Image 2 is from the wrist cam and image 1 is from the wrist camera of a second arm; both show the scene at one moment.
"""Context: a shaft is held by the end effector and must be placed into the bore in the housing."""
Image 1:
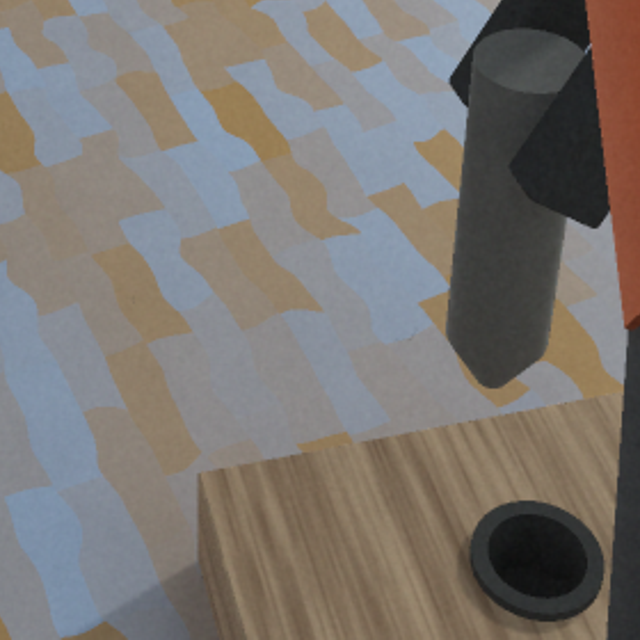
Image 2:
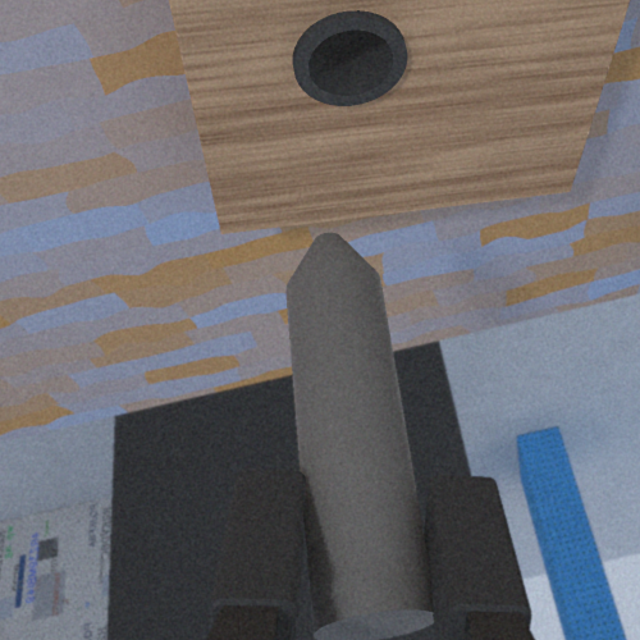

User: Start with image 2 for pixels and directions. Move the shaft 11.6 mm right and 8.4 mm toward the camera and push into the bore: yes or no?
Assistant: Yes. It's already straight, so go ahead.
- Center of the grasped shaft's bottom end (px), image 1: [491, 376]
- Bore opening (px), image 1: [537, 555]
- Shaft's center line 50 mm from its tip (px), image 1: [518, 162]
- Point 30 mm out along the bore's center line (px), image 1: [556, 451]
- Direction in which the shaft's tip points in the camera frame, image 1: [0.01, 0.85, 0.52]
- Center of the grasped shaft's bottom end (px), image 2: [328, 241]
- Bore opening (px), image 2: [351, 64]
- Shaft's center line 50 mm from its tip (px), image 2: [358, 487]
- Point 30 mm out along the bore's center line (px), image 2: [372, 163]
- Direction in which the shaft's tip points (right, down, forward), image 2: [-0.13, -0.78, 0.62]
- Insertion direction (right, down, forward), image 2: [-0.16, -0.77, 0.61]
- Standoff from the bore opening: 40.8 mm
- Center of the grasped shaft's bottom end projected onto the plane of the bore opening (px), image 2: [305, 100]
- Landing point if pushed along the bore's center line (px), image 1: [471, 519]
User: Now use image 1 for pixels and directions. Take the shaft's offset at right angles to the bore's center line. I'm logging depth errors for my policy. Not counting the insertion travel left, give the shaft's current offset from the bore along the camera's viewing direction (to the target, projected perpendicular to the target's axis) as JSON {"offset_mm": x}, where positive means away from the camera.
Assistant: {"offset_mm": 4.5}
